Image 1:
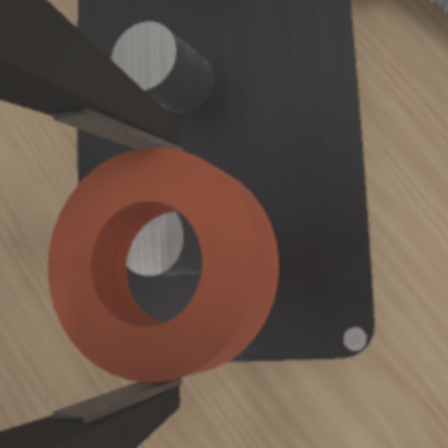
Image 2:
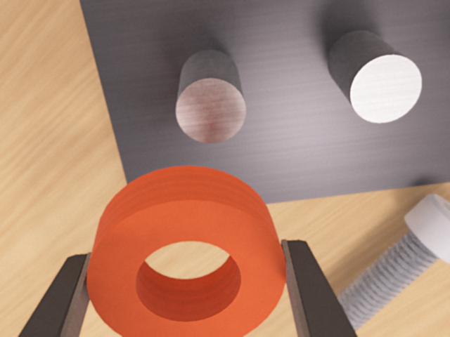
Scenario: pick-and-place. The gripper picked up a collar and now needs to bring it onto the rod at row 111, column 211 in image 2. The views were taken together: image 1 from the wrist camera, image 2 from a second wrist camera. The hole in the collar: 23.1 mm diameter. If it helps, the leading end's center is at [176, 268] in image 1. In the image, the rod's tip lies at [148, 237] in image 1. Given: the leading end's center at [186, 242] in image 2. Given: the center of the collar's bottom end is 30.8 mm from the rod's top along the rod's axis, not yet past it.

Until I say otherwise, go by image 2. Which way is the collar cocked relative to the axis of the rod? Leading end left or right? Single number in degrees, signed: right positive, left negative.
-4
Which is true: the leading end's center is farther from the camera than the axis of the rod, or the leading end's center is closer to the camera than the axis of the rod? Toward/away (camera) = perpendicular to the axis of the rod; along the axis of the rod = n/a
farther
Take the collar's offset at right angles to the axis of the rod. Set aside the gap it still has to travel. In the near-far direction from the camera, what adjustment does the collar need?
Move it nearer the camera.
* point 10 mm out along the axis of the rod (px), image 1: [131, 235]
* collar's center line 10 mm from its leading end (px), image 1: [154, 265]
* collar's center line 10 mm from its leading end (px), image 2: [188, 270]
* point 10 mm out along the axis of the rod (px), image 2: [211, 126]
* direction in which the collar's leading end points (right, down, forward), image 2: [-0.10, -0.48, 0.87]
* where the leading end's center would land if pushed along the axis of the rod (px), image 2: [190, 179]
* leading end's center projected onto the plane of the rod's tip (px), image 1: [226, 267]
